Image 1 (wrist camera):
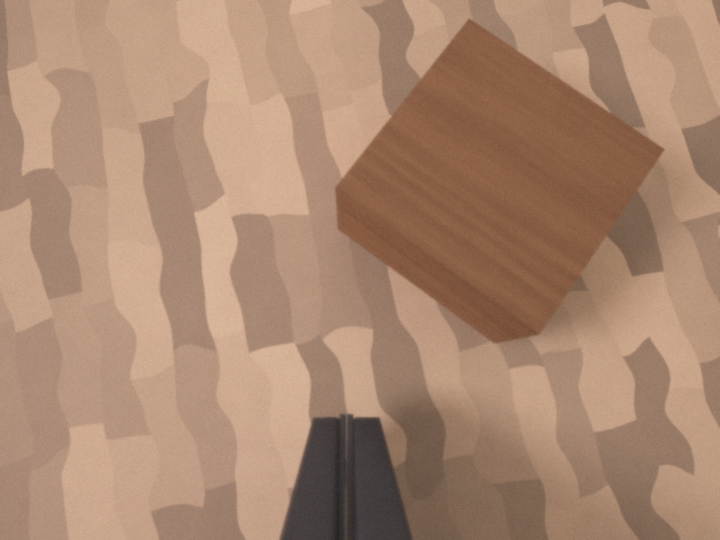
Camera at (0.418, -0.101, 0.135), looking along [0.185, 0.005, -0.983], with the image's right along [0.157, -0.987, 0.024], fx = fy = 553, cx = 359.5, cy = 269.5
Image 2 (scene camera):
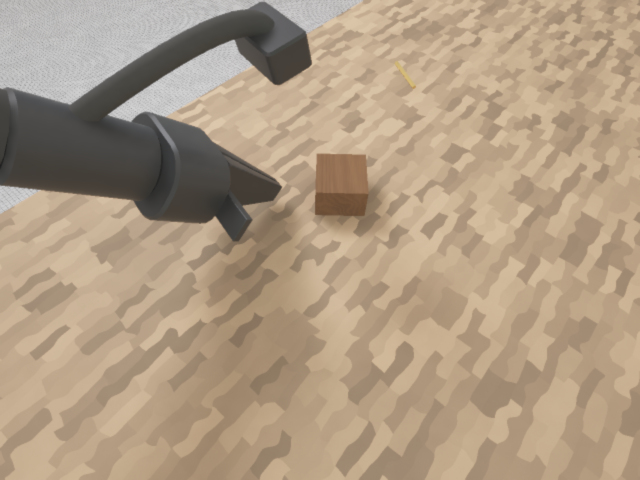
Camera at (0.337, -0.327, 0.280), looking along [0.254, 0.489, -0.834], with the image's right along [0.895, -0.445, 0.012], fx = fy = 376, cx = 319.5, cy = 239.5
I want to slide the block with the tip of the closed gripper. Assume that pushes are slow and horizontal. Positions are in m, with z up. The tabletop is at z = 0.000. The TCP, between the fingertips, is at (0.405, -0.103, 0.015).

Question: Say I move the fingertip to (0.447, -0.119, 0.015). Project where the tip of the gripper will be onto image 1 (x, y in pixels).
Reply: (446, 253)

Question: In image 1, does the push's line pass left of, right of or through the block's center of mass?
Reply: Through it

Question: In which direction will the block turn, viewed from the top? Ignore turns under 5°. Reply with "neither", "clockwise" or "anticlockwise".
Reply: neither
